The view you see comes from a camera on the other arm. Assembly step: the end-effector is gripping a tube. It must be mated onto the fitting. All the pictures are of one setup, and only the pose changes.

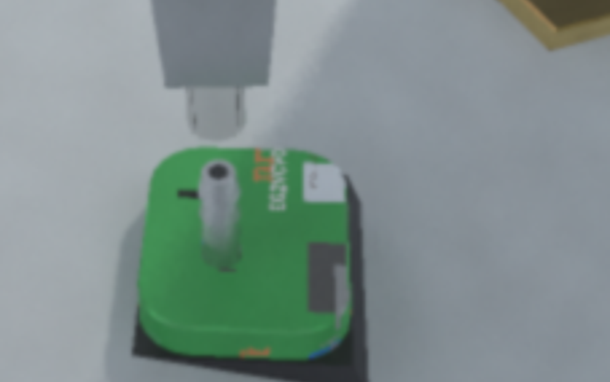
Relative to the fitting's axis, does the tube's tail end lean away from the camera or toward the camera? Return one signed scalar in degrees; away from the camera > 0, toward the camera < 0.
0

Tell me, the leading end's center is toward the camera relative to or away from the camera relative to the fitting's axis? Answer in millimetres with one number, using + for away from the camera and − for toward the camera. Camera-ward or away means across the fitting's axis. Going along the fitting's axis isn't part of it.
-0.1
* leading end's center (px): (216, 121)
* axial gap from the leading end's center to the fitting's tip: 12.1 mm

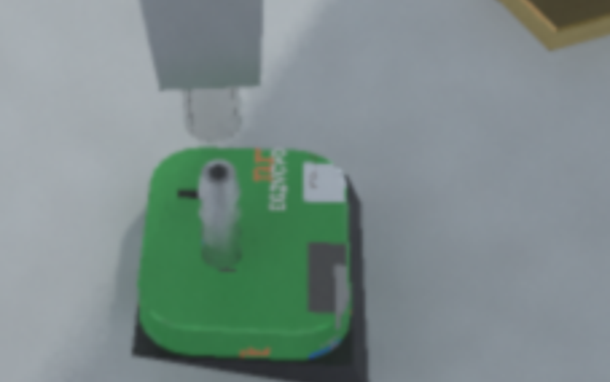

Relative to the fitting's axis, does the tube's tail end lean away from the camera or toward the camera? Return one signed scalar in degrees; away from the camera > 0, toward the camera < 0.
1

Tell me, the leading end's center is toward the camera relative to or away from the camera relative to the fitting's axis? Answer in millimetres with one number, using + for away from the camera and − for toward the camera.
3.6
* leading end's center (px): (213, 123)
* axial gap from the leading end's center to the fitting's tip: 8.4 mm

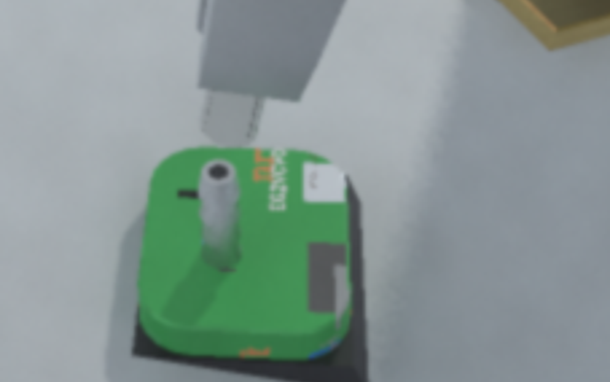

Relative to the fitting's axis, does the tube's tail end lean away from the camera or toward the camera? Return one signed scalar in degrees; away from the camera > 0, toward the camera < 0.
0

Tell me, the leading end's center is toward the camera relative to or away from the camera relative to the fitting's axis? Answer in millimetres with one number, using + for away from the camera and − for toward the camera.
-0.4
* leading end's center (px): (227, 128)
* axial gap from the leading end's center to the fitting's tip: 10.8 mm

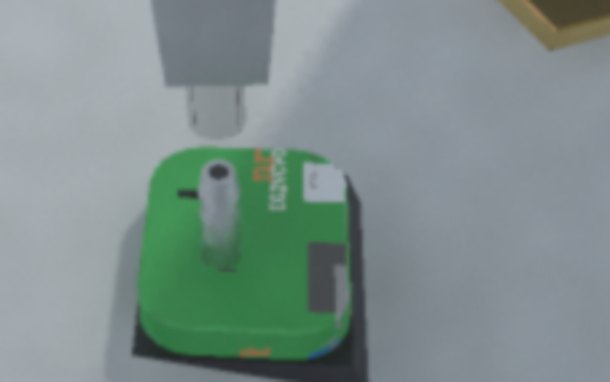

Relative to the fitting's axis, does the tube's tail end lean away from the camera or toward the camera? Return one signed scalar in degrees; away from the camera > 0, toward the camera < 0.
0

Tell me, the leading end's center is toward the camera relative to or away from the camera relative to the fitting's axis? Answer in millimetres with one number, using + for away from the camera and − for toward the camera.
0.0
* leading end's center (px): (216, 120)
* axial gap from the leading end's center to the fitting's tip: 12.3 mm

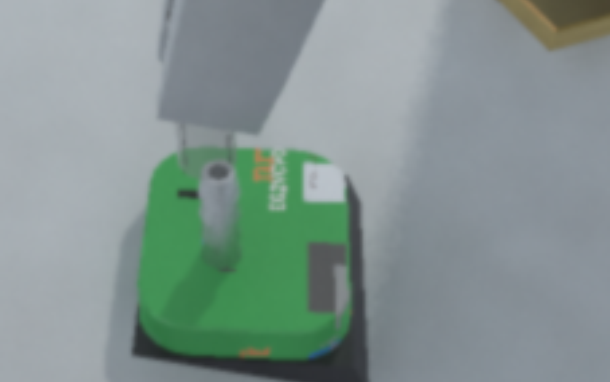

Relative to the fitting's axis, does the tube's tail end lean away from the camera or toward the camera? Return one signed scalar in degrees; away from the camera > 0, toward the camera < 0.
0

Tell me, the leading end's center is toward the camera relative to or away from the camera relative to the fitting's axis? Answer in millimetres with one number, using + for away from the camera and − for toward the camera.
-4.7
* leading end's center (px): (207, 160)
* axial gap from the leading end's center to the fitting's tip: 7.3 mm

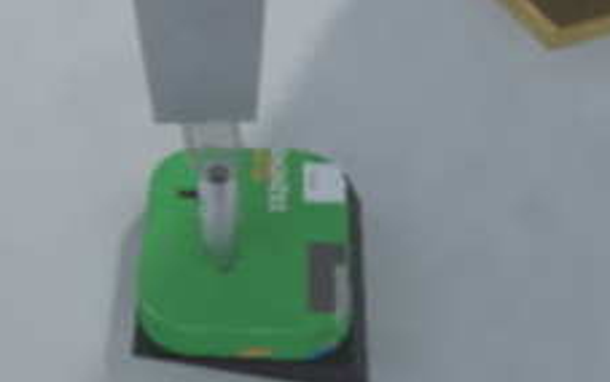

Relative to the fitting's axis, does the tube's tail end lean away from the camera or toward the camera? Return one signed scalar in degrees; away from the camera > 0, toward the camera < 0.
4

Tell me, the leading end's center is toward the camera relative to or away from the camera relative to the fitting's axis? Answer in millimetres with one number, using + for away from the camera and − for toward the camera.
-1.3
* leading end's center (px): (217, 159)
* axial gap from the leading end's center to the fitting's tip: 4.2 mm

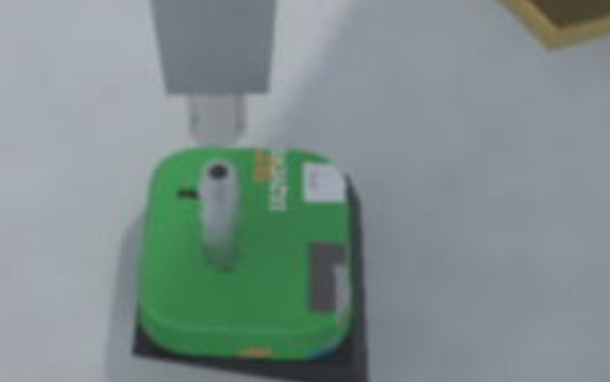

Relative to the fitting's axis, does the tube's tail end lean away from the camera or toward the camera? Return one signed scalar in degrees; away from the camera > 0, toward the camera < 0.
0

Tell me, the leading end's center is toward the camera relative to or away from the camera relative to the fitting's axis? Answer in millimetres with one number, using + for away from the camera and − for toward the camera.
0.0
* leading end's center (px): (217, 128)
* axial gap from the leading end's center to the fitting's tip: 10.3 mm

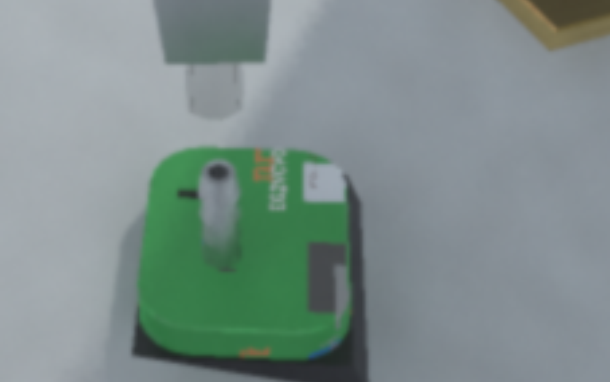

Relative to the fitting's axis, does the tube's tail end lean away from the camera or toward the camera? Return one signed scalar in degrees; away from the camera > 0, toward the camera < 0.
6

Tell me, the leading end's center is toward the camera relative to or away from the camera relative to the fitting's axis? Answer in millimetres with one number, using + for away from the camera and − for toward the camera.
5.6
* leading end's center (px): (214, 103)
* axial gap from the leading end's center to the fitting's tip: 11.4 mm
